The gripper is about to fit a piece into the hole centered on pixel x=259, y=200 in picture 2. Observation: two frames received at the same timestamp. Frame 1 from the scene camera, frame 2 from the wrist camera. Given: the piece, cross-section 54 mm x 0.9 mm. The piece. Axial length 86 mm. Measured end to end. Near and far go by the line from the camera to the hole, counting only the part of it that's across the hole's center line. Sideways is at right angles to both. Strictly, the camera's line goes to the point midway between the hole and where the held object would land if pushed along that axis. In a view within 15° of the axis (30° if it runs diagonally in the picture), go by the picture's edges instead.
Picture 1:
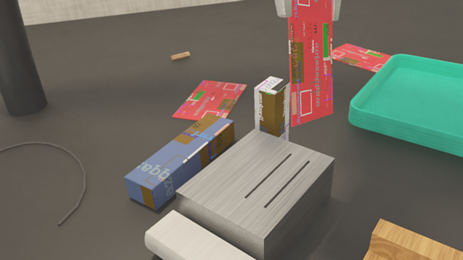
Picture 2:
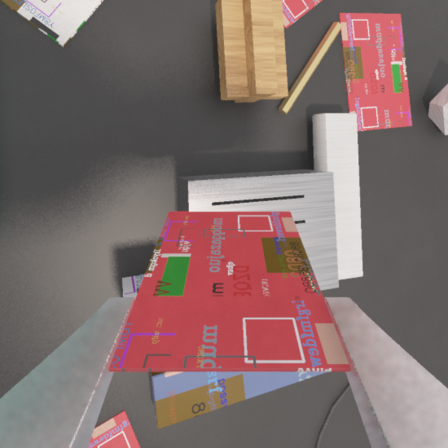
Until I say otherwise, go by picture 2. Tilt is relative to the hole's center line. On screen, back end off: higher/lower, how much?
Lower, 20°
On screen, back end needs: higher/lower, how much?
Higher, 20°
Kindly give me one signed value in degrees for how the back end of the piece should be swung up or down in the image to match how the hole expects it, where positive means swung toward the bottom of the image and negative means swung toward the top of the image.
-20°
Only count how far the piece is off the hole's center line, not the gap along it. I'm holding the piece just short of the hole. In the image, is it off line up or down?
down
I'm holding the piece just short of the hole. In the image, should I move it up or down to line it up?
up
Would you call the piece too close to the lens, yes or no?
Yes
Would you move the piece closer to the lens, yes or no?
No
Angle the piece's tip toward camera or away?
toward
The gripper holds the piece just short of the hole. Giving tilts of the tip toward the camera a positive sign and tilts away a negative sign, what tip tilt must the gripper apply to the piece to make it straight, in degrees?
+11°
